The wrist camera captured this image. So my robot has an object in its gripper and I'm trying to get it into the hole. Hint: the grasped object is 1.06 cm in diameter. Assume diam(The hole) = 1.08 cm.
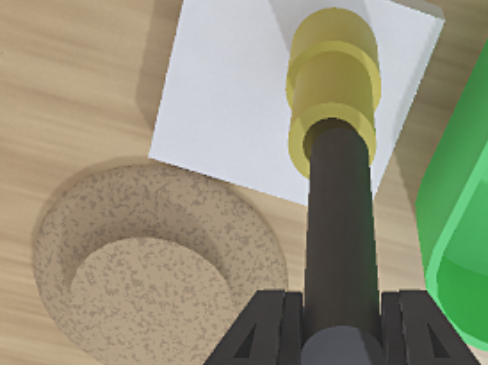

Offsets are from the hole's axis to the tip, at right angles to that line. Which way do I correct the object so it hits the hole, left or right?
left
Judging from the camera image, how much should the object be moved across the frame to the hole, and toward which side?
1.4 mm toward the left
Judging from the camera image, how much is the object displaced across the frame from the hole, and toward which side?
1.4 mm toward the right
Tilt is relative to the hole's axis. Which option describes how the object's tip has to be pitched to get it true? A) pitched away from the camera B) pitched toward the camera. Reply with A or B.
A
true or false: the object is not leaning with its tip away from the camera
true
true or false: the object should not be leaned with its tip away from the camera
false
